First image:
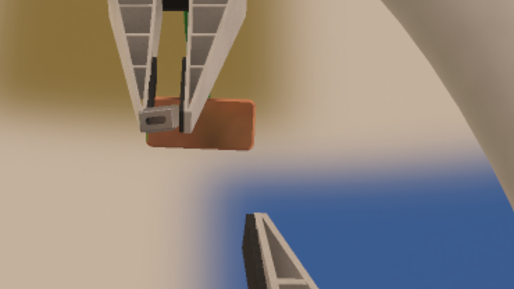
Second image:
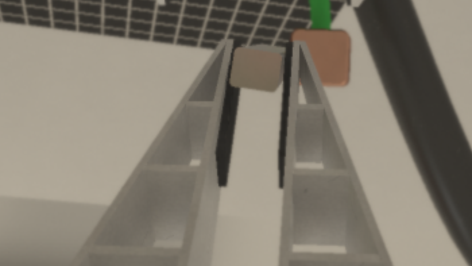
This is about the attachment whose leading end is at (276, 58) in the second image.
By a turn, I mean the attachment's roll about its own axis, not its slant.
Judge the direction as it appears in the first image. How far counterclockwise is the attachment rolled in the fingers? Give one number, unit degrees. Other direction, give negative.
+7

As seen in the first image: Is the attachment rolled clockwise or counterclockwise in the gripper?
Counterclockwise

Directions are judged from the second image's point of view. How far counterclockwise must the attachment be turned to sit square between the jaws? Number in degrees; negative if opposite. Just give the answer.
+7

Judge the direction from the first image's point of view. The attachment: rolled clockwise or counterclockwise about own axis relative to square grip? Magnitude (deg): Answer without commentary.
Counterclockwise, 7 degrees
